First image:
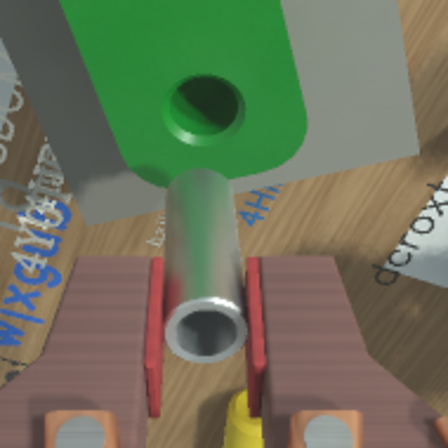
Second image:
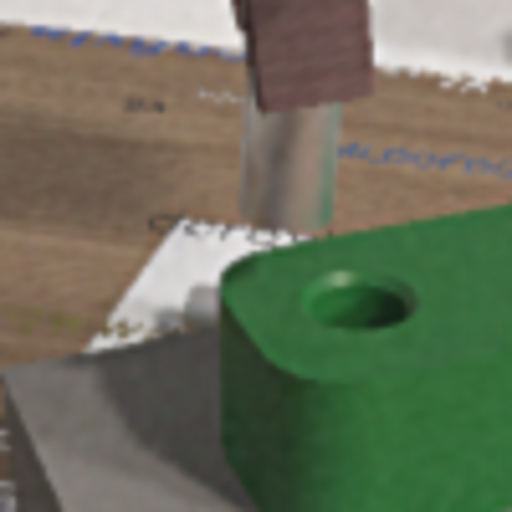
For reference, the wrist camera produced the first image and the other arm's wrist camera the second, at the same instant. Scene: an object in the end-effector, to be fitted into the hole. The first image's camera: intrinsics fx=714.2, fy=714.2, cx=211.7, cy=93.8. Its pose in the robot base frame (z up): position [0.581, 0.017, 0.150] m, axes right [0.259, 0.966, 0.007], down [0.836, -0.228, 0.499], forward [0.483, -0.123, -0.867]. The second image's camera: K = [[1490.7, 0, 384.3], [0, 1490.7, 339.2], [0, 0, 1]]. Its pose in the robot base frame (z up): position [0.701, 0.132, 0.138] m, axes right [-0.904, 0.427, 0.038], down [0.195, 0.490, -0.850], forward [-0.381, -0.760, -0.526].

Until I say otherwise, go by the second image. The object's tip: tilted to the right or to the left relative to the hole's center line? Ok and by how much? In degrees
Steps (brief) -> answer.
Tip at [285, 210]
10 mm back along its center line: [291, 126]
If it were straight, that would be at [286, 125]
The difference has a component of 5.9 px to the right
At about 9.58 px/mm, that's 5.9 / 9.58 = 0.6 mm
Its rear end leans asin(0.6 / 10) = 3° that way, so its tip points to the left
=> left, 3°
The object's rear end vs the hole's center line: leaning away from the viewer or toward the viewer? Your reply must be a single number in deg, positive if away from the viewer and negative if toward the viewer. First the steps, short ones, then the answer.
Tip at [285, 210]
10 mm back along its center line: [291, 126]
If it were straight, that would be at [286, 125]
The difference has a component of 1.1 px toward the viewer
At about 3.88 px/mm, that's 1.1 / 3.88 = 0.3 mm
Its rear end leans asin(0.3 / 10) = 2° that way, so its tip points away from the viewer
=> -2
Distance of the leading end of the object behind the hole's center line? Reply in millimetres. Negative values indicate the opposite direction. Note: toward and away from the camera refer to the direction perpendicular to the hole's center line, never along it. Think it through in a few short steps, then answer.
The second image: tip at [285, 210], hole at [359, 299]
The first image: tip at [199, 197], hole at [203, 111]
Let g be the gap along the axis, d the offset away from the second image's camera, and s the offset to the right in the second image
s ≈ -8.3 mm
In the second image it looks 9.3 mm out along the axis: 0.86 g + 0.5 d + 0.01 s = 9.3
In the first image it looks -0.6 mm across the axis (right is positive): -0.99 d + 0.14 s = -0.6
Solving: g = 11.2 mm, d = -0.6 mm
=> -0.6
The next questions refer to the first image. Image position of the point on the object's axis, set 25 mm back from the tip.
[205, 317]
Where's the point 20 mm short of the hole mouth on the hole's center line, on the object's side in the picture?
[203, 188]
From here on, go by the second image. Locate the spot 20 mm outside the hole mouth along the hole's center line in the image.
[365, 136]
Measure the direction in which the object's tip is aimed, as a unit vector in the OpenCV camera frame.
[-0.10, 0.83, 0.55]
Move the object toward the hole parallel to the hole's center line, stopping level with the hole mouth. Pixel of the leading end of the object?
[285, 301]
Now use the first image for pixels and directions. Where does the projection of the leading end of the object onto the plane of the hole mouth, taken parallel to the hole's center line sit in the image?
[200, 154]
